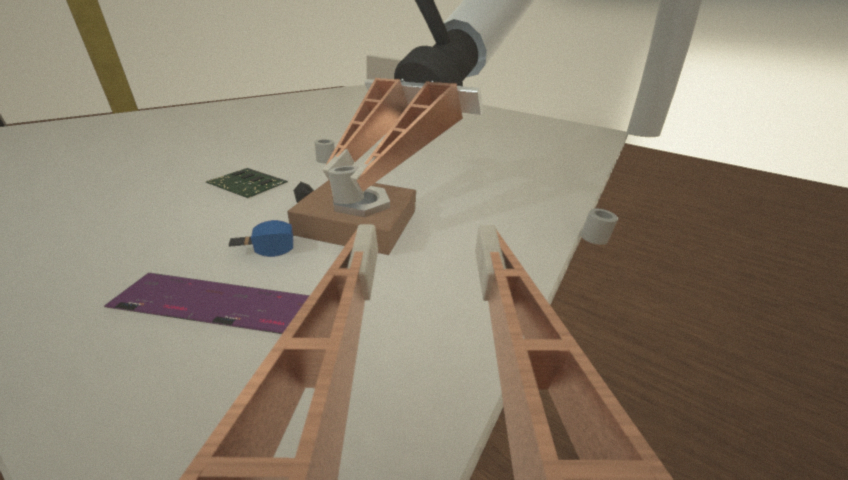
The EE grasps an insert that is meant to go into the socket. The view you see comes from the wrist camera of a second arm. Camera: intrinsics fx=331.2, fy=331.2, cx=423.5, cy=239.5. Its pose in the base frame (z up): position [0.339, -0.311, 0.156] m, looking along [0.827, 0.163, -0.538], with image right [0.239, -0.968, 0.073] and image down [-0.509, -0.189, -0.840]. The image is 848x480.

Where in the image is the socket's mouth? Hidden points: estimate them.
x=360, y=196
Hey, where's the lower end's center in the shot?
x=348, y=199
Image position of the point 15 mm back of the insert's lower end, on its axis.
x=346, y=181
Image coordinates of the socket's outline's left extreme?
x=343, y=196
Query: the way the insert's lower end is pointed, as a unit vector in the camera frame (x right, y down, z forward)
[0.05, 0.90, 0.43]
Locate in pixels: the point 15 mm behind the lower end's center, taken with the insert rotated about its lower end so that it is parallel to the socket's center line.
x=348, y=182
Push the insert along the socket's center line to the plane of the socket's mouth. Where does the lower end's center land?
x=349, y=201
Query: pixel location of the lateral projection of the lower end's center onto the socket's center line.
x=360, y=193
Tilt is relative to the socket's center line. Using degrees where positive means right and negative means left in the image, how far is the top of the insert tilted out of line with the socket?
-6°
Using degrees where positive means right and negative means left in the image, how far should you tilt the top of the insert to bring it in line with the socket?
6°
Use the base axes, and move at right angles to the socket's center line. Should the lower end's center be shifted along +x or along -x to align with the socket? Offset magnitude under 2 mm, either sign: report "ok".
+x
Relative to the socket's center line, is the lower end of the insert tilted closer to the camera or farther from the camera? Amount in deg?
9° closer
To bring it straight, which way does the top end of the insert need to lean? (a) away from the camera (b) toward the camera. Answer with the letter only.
b
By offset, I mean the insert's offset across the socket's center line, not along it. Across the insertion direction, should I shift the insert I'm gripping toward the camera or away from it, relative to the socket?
I should shift it away from the camera.
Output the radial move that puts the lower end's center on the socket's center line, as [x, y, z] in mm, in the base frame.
[13.4, -4.5, 0.0]
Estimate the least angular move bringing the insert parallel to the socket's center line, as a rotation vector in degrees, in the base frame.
[9, -5, 0]
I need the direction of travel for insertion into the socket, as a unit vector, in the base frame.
[0.00, 0.00, -1.00]
